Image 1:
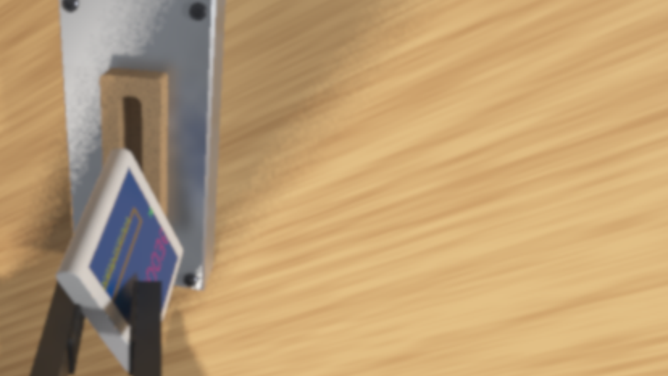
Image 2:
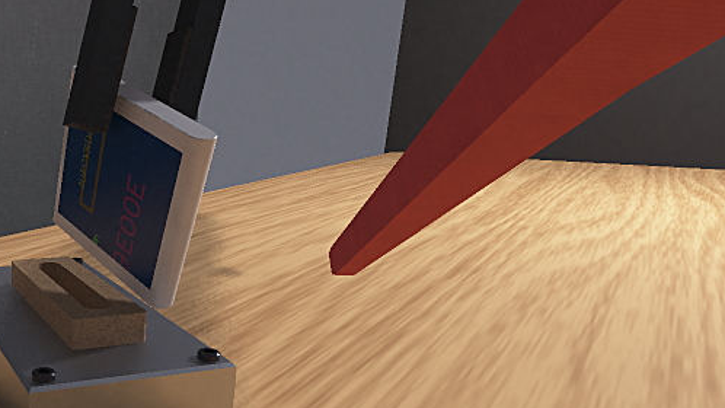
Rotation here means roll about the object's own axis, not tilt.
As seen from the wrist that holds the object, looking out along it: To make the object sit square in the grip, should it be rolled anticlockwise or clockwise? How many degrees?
clockwise, 23 degrees

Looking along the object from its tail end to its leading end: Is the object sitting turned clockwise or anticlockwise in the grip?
anticlockwise
